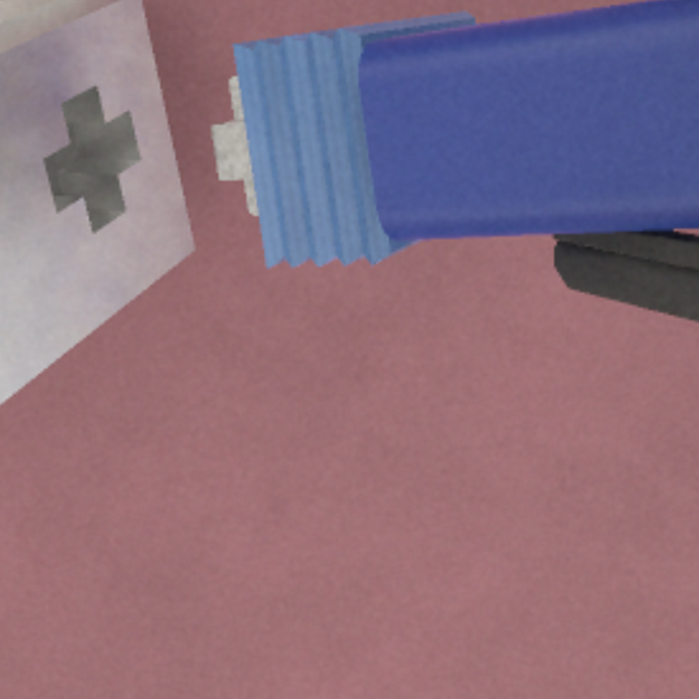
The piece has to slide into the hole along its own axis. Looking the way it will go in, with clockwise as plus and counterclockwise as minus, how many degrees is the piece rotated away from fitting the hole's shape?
+12.7°

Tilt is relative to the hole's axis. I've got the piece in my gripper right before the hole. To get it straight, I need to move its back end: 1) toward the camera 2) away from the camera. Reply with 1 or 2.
2

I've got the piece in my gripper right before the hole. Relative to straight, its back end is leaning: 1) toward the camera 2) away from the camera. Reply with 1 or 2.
1

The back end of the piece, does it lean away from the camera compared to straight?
No

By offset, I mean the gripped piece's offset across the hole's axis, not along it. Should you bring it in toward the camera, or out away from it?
In toward the camera

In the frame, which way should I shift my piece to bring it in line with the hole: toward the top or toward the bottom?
bottom

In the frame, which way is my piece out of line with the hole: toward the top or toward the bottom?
top

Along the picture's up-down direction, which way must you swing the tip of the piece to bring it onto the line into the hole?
Upward

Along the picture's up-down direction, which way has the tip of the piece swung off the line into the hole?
Downward

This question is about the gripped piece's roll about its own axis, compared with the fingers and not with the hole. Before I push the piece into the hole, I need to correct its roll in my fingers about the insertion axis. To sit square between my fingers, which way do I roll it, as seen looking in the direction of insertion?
Clockwise

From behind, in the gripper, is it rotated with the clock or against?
against

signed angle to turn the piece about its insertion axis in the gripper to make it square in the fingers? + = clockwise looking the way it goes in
+6.8°
